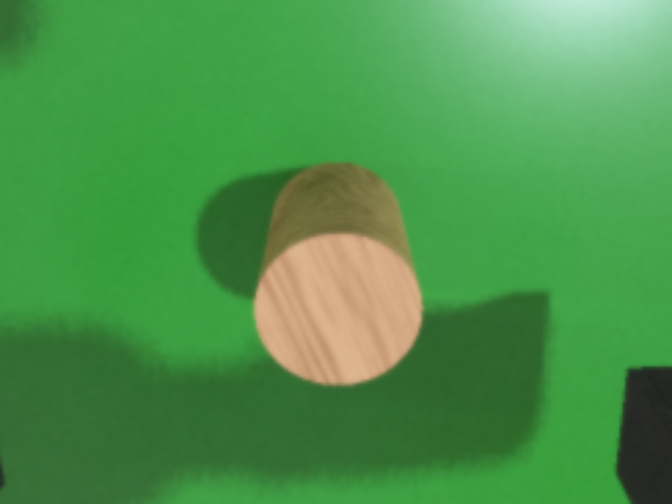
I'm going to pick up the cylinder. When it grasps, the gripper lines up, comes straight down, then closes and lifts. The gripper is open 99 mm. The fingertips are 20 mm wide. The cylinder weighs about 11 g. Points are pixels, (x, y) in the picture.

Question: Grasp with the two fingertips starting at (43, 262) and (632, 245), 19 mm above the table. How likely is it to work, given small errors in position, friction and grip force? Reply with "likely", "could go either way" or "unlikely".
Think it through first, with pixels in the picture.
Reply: Way in: clear.
The fingers overlap it by 18 mm from their tips.
Width at the pads: 24 mm
Once gripped, the pads press on it head-on.
Weight: about 11 g
Center of mass: (337, 262), 2 mm horizontally from the middle of where it's gripped
The pads can hold that.
Answer: likely
